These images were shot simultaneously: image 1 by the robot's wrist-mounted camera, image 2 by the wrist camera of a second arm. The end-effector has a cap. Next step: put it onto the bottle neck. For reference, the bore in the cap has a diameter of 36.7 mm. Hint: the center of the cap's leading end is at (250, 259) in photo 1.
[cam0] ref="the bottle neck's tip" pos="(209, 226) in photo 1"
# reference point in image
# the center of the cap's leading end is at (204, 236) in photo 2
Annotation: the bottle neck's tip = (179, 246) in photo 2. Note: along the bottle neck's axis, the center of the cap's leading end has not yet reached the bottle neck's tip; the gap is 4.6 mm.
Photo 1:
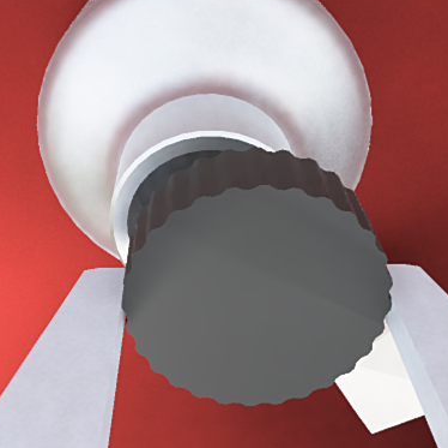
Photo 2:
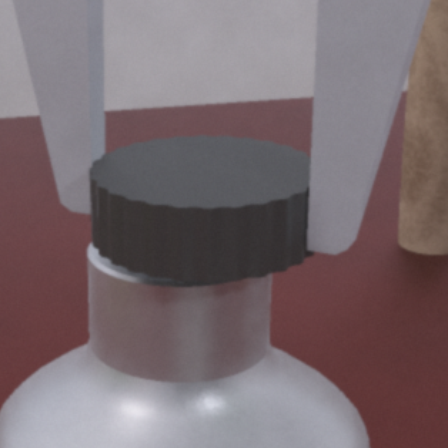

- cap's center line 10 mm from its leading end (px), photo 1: (255, 294)
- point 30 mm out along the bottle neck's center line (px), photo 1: (216, 337)
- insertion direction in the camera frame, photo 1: [-0.01, -0.46, 0.89]
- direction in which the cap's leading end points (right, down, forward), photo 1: [0.00, -0.47, 0.88]
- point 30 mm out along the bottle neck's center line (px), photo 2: (180, 91)
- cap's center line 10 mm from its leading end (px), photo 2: (204, 184)
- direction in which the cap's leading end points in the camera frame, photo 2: [0.03, 0.93, 0.36]
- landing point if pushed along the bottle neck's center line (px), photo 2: (204, 259)
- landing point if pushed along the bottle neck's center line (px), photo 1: (248, 245)
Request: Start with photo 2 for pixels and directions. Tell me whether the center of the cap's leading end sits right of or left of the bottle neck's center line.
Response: right
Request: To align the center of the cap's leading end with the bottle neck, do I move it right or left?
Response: left
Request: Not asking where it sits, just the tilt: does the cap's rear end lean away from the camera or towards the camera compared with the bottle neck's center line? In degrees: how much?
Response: 0.7° towards
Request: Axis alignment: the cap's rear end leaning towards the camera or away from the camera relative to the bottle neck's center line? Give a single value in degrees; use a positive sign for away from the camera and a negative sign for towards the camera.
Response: -0.7
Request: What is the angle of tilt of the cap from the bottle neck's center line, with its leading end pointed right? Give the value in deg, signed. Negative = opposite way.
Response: 0.6
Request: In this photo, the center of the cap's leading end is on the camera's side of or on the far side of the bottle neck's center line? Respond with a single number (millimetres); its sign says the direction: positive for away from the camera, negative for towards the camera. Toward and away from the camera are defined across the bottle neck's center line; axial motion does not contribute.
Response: -6.2
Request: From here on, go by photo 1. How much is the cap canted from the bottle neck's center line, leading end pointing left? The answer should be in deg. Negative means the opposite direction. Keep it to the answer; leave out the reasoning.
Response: -0.3
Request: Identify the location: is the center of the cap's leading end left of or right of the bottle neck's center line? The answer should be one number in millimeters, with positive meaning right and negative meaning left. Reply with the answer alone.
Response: 6.3
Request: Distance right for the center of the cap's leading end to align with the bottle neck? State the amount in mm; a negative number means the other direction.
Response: -6.3
